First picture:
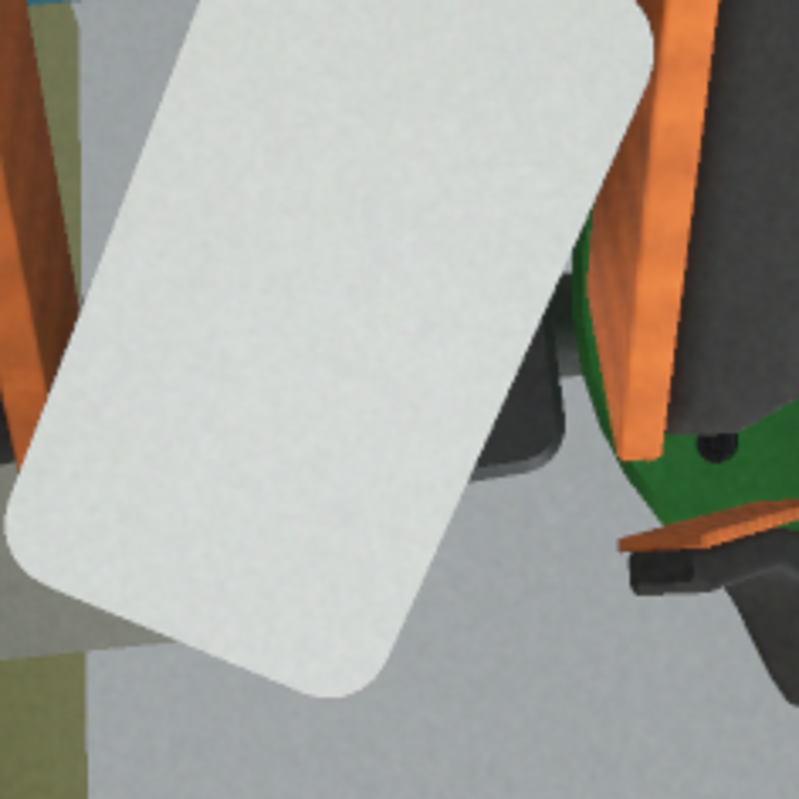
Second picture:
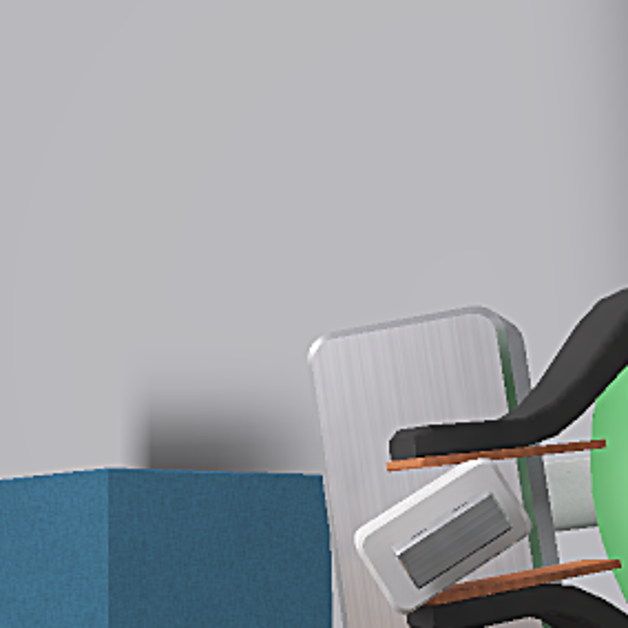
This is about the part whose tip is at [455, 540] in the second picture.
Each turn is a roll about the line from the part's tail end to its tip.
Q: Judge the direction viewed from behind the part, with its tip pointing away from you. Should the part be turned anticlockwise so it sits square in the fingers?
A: yes
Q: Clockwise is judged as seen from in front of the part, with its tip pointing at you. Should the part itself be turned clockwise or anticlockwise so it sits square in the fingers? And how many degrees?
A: clockwise, 26°
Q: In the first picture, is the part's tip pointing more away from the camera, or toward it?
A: away
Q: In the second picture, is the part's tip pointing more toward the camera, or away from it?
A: toward
